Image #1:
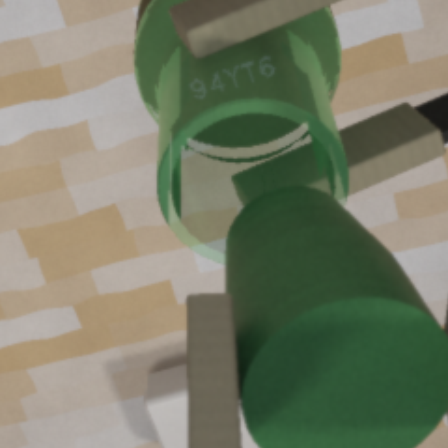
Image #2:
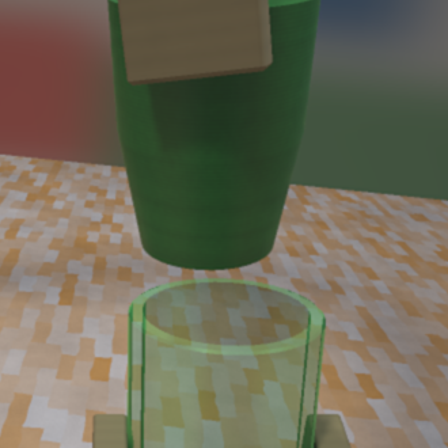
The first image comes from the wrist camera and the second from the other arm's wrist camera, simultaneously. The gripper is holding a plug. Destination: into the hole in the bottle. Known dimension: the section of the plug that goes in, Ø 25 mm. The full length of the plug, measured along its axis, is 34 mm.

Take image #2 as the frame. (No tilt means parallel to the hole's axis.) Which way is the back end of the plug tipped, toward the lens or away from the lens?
Toward the lens
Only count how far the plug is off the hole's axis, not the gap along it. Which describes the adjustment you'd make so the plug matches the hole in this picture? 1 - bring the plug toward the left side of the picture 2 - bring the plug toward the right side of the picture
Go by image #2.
2
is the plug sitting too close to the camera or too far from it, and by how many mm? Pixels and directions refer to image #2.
too close to the camera, 4.1 mm
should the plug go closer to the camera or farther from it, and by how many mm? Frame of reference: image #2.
farther from the camera, 4.1 mm
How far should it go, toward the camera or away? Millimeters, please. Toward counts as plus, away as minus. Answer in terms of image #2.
-4.1 mm
